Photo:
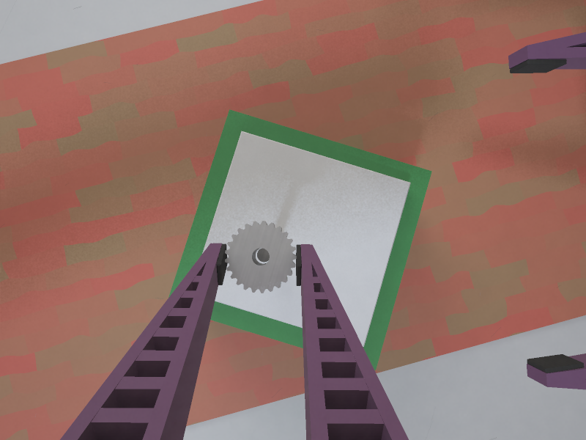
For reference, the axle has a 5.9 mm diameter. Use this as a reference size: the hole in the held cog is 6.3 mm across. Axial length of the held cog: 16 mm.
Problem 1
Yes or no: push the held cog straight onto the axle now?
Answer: Yes. It's lined up and straight, so slide it straight on.
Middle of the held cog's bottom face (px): (263, 255)
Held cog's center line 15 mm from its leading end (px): (260, 256)
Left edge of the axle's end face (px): (257, 254)
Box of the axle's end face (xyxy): [257, 247, 271, 262]
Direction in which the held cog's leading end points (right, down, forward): [-0.01, 0.07, 1.00]
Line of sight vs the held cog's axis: 4 degrees
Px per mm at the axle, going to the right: 2.4
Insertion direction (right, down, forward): [-0.02, 0.07, 1.00]
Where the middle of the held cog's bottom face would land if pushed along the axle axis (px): (264, 255)
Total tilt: 0 degrees
